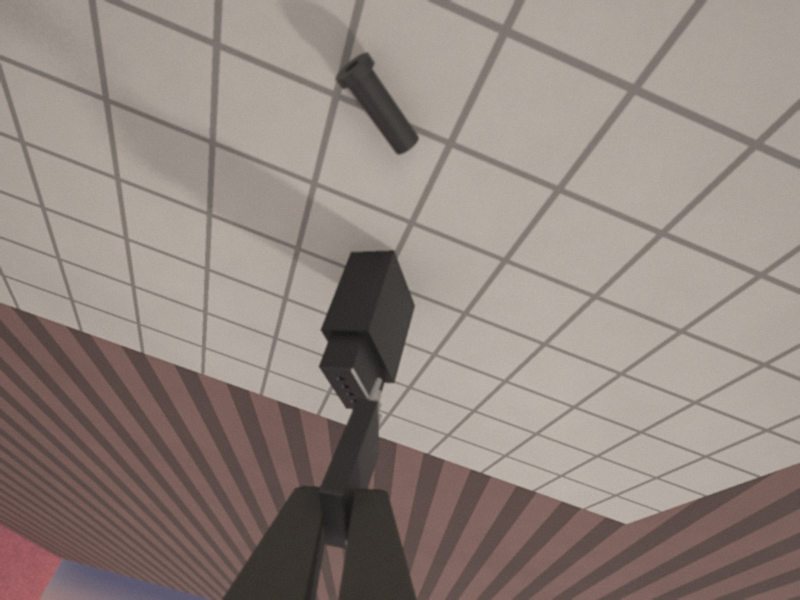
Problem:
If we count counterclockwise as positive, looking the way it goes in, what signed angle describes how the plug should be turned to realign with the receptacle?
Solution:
11.1°
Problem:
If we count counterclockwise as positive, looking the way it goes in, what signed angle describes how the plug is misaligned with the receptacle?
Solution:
-11.1°
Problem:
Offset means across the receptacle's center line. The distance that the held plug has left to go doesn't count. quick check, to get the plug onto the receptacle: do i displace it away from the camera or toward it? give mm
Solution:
away from the camera, 9.6 mm
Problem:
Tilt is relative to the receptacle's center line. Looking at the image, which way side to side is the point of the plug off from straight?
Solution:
Right
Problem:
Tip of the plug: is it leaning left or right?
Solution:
Right.
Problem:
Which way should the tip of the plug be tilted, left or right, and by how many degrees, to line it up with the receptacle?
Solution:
Left, 3.8 degrees
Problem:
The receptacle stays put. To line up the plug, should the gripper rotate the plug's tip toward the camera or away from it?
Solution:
Rotate the tip 19.7° toward the camera.
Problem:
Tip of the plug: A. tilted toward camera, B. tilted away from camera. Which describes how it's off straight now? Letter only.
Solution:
B
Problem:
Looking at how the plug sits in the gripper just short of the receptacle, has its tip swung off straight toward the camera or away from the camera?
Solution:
Its tip has swung 19.7° away from the camera.
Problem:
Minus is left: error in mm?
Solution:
7.6 mm
